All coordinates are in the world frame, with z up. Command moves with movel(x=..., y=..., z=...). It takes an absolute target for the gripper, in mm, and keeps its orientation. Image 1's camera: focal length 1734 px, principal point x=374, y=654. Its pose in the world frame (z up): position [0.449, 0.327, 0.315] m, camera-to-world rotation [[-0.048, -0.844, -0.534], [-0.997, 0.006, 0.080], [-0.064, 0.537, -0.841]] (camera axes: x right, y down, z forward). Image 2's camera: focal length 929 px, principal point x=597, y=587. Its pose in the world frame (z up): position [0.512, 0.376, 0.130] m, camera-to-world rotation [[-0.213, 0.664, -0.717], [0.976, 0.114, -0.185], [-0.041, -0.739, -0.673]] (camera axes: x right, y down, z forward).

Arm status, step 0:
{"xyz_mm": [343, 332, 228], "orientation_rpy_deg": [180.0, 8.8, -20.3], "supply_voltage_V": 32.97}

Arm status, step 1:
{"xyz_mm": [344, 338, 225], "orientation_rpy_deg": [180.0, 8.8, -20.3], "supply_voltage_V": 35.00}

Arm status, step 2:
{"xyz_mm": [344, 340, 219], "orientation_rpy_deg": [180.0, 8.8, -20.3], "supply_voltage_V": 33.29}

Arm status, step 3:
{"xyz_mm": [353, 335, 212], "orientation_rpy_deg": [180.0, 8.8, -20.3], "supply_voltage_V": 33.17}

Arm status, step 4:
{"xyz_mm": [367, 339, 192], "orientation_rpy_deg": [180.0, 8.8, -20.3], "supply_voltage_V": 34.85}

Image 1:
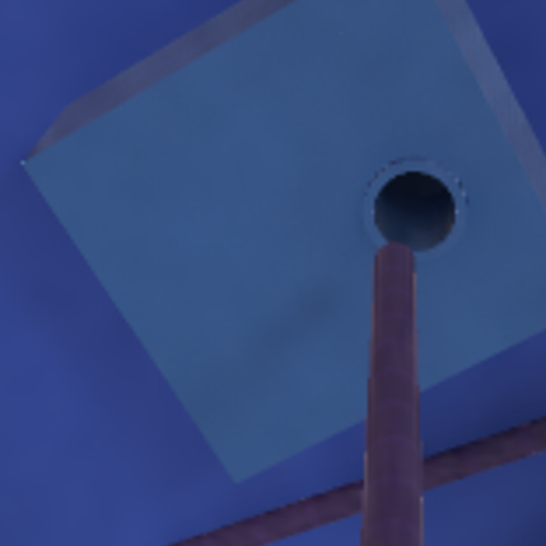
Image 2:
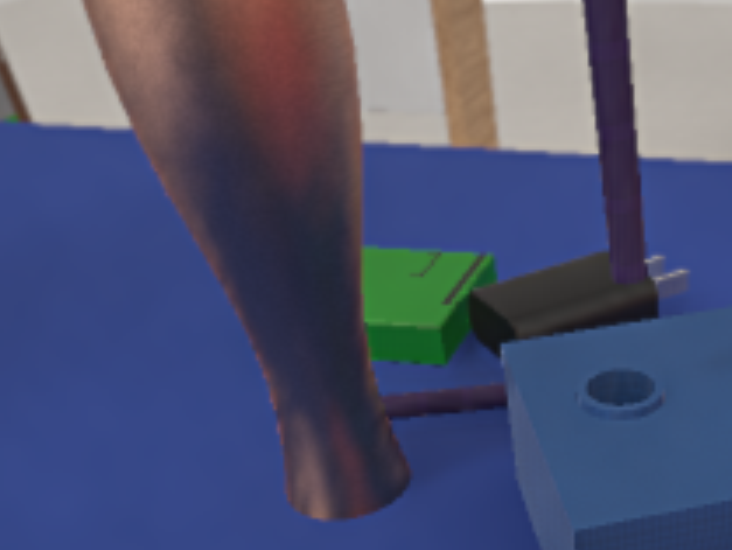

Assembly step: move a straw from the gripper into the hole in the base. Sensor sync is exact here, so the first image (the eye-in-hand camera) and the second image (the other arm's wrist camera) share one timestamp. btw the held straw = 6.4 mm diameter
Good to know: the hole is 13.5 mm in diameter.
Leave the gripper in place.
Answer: movel(x=367, y=339, z=192)

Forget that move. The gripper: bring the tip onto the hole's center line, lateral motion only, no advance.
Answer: movel(x=368, y=337, z=192)
